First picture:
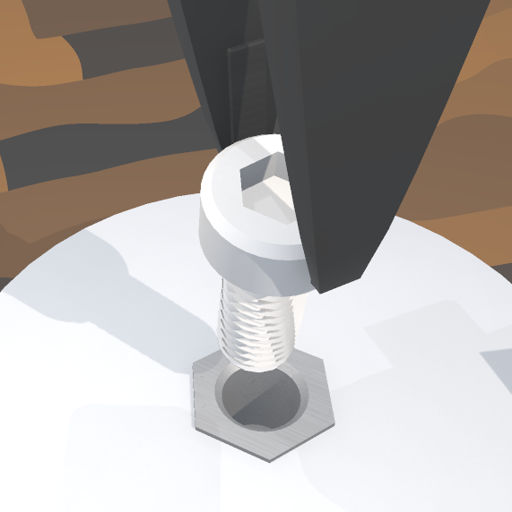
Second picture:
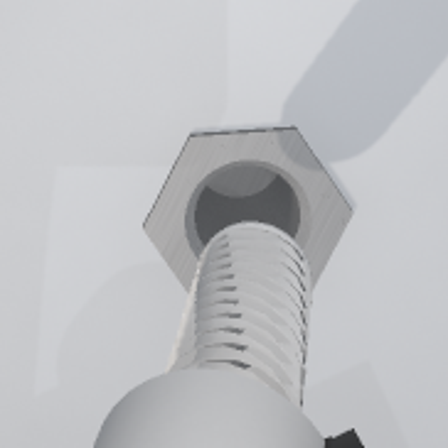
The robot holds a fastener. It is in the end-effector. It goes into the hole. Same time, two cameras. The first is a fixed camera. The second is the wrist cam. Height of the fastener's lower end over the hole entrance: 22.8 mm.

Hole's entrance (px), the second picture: [248, 221]
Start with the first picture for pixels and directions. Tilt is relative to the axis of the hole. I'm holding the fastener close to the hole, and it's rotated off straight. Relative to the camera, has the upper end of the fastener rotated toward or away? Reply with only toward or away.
toward
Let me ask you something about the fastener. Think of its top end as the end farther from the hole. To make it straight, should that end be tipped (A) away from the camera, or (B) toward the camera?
A
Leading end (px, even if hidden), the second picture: [255, 272]
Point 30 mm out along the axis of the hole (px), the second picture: [262, 314]
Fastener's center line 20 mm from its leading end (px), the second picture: [240, 350]
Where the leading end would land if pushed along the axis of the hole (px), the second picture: [246, 207]
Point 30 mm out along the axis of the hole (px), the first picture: [269, 318]
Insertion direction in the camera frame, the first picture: [0.00, 0.71, 0.71]
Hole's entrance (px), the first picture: [261, 391]
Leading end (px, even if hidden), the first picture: [255, 338]
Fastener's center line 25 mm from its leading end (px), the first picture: [265, 284]
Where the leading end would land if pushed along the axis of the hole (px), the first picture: [250, 393]
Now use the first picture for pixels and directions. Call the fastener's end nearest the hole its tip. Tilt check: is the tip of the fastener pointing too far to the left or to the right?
left
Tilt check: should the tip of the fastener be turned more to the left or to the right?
right
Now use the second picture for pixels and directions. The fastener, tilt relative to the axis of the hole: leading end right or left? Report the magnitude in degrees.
11.3 degrees right
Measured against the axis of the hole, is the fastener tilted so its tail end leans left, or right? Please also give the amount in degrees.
11.3 degrees left
